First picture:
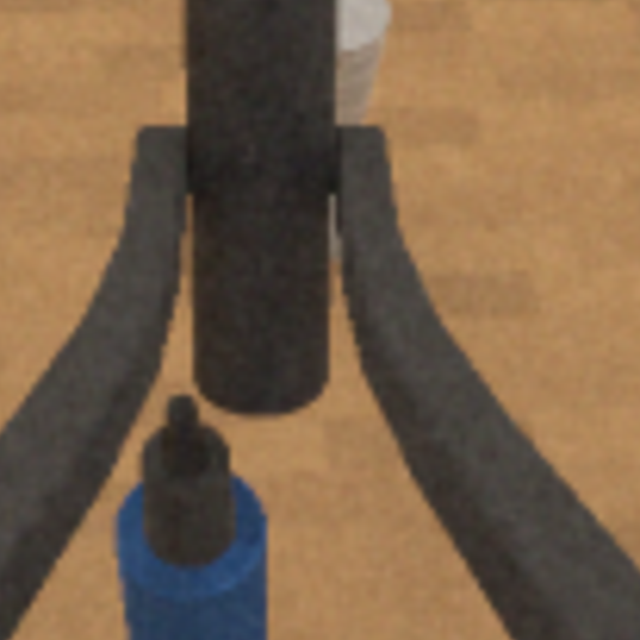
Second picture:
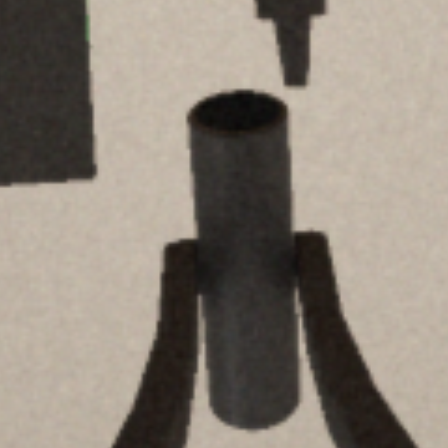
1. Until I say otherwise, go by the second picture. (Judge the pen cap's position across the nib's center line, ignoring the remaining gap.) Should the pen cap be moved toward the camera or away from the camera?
toward the camera

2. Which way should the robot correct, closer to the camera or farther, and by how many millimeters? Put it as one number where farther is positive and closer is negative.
-1.2 mm

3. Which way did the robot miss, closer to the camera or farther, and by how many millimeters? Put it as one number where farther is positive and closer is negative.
+1.2 mm

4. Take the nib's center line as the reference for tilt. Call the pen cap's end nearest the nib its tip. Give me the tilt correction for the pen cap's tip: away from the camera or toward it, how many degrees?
Away from the camera, 17.6°

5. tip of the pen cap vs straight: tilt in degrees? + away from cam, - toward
-17.6°

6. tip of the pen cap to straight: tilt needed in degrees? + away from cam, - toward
+17.6°

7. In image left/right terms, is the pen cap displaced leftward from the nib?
Yes
